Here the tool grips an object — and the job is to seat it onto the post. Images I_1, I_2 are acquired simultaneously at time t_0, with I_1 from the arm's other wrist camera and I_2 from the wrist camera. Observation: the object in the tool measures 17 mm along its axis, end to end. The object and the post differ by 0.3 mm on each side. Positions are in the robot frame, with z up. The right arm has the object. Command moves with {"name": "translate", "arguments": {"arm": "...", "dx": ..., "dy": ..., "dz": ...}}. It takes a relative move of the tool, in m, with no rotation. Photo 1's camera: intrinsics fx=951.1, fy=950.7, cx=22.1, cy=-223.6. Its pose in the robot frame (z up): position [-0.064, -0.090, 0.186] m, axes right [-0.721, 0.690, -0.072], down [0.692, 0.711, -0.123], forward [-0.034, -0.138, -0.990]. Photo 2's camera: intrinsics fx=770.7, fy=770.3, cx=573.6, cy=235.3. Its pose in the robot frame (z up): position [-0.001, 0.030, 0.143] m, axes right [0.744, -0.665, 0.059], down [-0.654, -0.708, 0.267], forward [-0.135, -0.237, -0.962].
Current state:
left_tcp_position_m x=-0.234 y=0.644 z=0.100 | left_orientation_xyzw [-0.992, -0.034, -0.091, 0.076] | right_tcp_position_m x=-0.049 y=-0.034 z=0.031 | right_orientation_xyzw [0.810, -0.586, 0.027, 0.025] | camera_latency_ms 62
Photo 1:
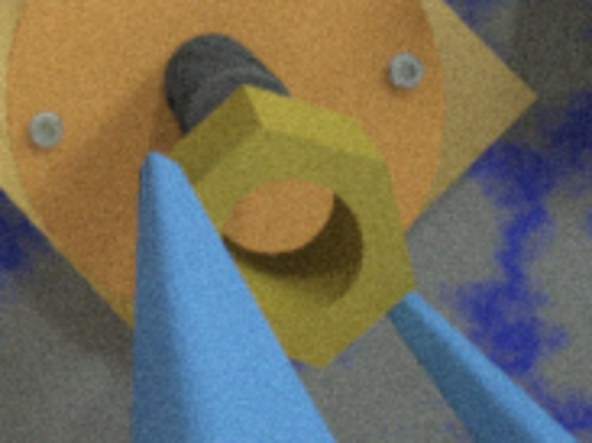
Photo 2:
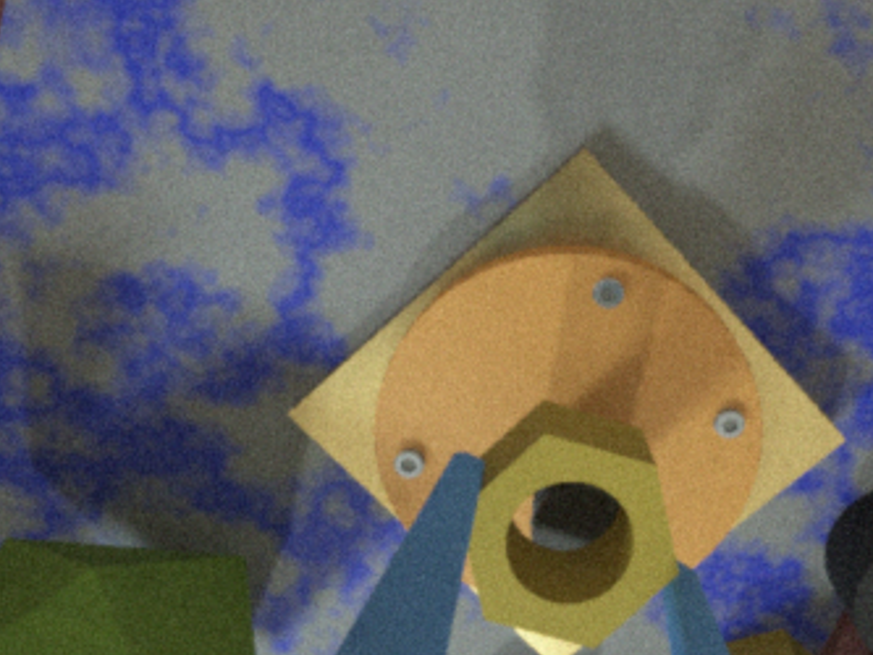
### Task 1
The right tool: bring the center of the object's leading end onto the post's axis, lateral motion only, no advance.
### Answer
{"name": "translate", "arguments": {"arm": "right", "dx": -0.004, "dy": -0.009, "dz": 0.001}}
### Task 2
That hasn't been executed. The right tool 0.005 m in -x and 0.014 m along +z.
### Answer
{"name": "translate", "arguments": {"arm": "right", "dx": -0.005, "dy": 0.000, "dz": 0.014}}
